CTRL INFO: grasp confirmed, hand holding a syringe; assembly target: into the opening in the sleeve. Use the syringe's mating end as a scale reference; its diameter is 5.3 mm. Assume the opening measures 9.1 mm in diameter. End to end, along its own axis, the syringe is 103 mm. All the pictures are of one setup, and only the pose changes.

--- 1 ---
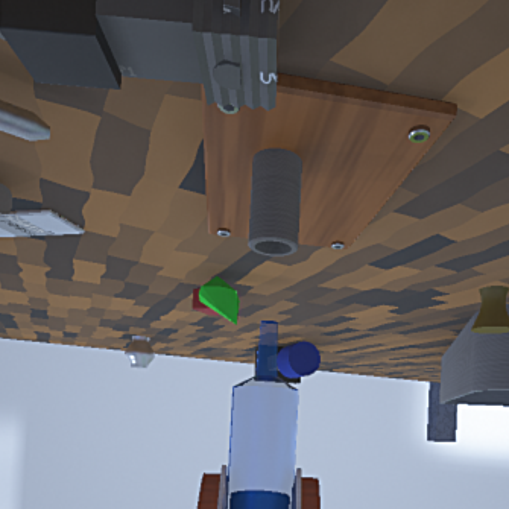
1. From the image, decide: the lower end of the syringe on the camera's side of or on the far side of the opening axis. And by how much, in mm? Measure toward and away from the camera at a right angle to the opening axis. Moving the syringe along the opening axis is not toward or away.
0 mm
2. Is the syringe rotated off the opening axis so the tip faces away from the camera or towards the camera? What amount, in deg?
0.0°
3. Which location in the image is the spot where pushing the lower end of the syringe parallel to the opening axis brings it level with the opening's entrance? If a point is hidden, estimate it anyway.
(273, 248)
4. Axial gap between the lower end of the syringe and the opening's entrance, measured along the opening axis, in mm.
18 mm

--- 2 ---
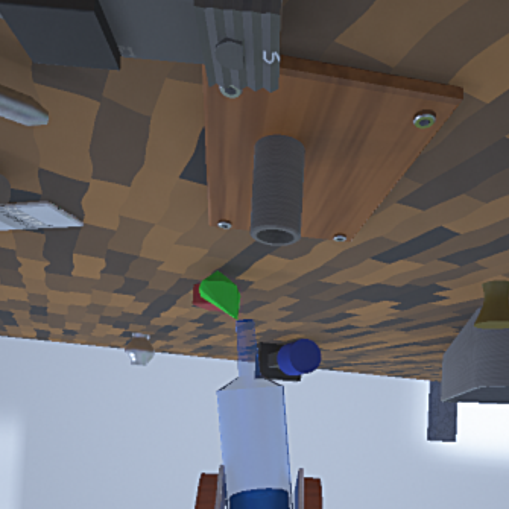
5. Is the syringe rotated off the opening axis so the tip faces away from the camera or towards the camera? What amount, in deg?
2.7° towards
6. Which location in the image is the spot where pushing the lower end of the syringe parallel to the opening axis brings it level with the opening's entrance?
(249, 235)
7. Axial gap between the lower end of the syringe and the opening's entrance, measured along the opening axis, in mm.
21 mm

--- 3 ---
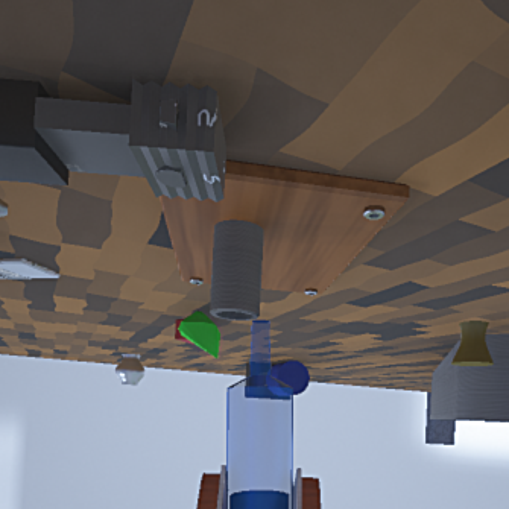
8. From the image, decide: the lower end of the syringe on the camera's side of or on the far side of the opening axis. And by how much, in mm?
2 mm to the camera's side
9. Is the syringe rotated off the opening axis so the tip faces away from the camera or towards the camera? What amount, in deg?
0.4° towards
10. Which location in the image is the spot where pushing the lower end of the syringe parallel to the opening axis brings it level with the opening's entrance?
(261, 315)
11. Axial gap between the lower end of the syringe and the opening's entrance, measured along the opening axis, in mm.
1 mm

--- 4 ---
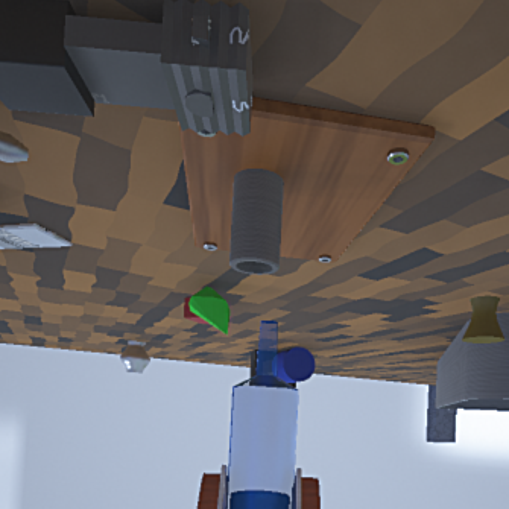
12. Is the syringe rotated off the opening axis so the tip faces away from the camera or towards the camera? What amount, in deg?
0.0°
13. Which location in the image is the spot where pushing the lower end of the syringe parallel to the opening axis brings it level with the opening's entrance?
(272, 268)
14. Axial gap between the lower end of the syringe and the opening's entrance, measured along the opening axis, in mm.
13 mm

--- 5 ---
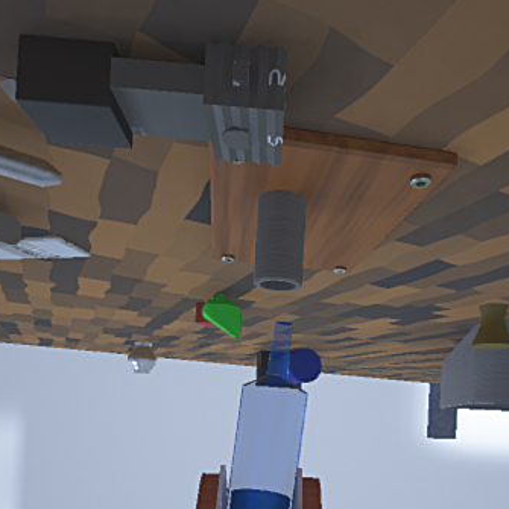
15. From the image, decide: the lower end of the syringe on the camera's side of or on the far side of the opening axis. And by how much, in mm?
4 mm to the camera's side
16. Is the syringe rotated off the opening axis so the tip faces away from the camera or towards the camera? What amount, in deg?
0.3° towards
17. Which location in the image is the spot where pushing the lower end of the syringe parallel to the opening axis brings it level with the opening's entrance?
(286, 282)
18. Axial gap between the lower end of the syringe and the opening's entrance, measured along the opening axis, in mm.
10 mm

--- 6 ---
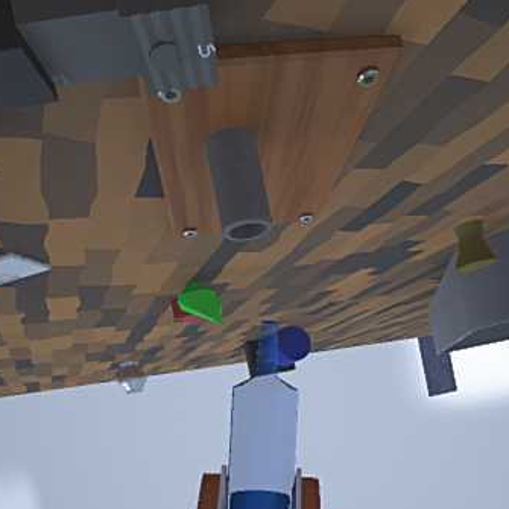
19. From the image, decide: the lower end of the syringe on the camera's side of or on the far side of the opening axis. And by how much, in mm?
3 mm to the far side
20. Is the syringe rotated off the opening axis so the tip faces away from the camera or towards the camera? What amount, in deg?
1.1° away
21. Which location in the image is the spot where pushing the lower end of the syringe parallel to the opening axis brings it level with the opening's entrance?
(252, 235)
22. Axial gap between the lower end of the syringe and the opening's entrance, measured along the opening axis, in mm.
22 mm

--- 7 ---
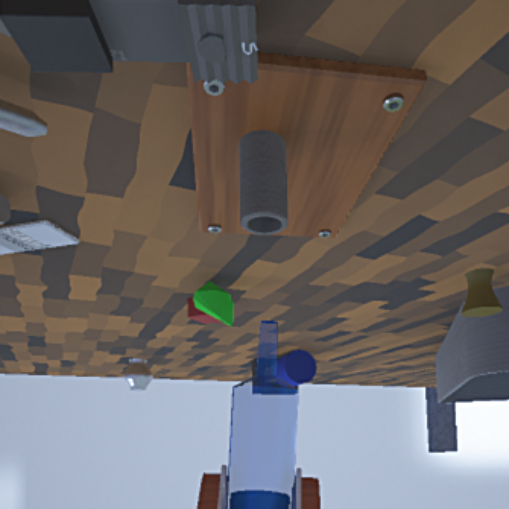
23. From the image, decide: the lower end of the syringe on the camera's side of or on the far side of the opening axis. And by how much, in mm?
4 mm to the camera's side
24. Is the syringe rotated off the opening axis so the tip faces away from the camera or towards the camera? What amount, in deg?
3.3° towards
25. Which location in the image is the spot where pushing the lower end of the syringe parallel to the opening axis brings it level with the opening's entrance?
(266, 218)
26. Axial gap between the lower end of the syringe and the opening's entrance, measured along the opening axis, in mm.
26 mm

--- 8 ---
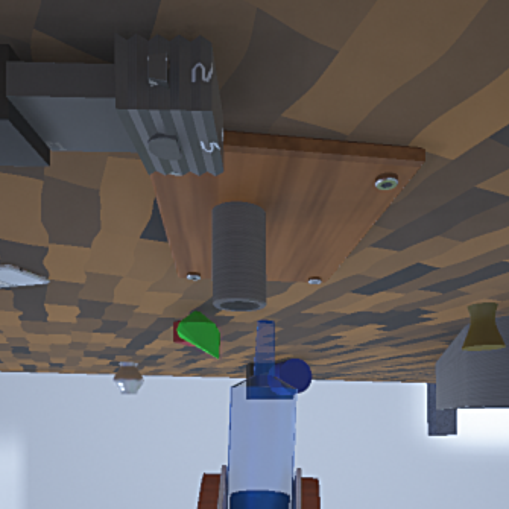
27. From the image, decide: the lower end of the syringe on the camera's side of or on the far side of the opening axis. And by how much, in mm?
7 mm to the far side
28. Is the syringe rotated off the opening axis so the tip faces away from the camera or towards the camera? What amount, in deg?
0.8° towards
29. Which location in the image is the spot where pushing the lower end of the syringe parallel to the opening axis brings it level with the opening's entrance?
(266, 312)
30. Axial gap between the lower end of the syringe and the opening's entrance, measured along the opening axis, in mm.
2 mm
